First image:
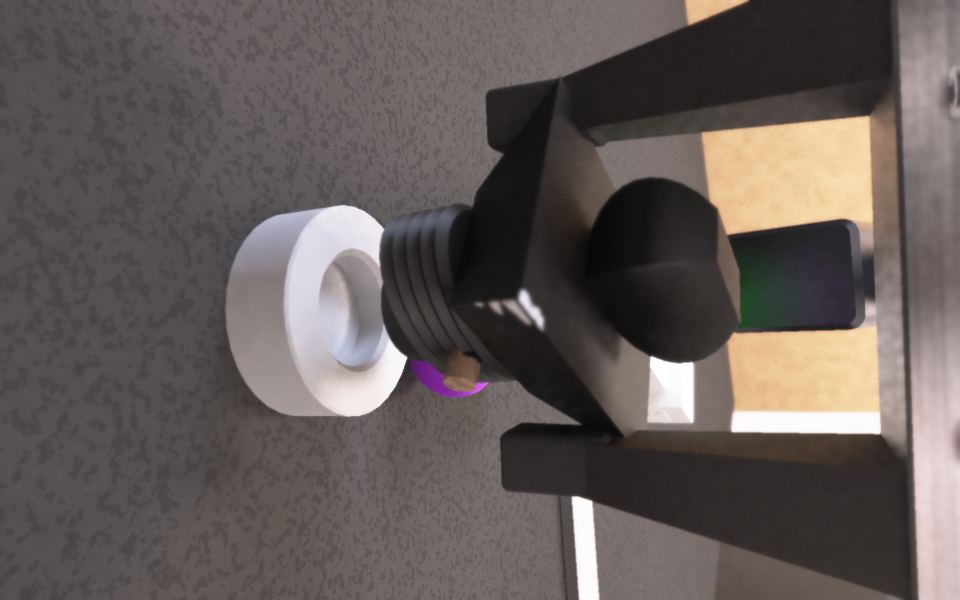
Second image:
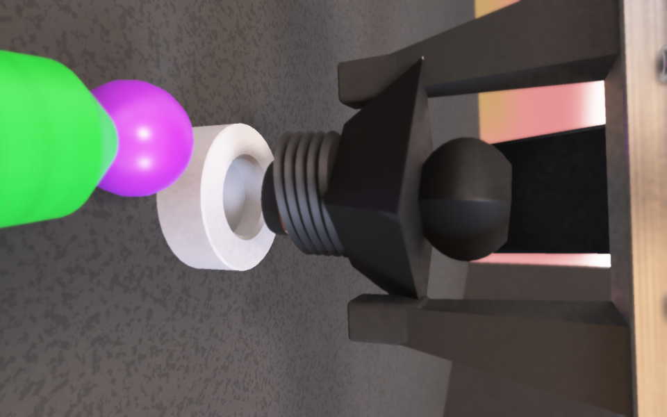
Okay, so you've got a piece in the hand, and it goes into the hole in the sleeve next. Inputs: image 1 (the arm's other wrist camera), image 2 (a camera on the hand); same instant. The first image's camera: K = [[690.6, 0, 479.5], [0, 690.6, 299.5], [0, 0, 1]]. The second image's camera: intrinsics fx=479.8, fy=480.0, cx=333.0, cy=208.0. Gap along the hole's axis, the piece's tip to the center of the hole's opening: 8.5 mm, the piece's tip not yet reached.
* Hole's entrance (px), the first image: [358, 310]
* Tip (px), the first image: [412, 307]
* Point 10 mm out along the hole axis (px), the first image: [414, 306]
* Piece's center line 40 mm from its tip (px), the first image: [679, 273]
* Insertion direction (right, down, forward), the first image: [-0.90, 0.06, 0.43]
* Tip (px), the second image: [277, 196]
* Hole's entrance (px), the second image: [247, 197]
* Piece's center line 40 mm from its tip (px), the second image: [475, 203]
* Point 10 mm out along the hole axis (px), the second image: [288, 196]
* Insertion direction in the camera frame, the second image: [-0.93, 0.00, 0.36]
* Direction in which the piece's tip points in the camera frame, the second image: [-0.95, -0.04, 0.31]
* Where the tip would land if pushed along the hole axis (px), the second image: [242, 196]
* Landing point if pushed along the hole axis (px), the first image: [365, 310]
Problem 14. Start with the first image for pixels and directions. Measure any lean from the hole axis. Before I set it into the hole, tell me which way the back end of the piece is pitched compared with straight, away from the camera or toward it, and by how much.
Toward the camera by 3°
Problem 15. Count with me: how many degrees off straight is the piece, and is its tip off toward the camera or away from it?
3 degrees, away from the camera.
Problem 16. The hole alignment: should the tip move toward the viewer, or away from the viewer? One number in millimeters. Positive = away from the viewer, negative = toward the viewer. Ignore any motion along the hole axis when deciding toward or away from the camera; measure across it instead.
-1.9
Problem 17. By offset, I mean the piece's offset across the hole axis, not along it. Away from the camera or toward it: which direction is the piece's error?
Away from the camera.
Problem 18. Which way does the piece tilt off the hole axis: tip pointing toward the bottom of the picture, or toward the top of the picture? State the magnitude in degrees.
Down, 3°
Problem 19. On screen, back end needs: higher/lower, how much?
Lower, 3°
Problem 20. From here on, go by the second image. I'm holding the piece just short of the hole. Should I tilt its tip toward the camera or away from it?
Away from the camera.
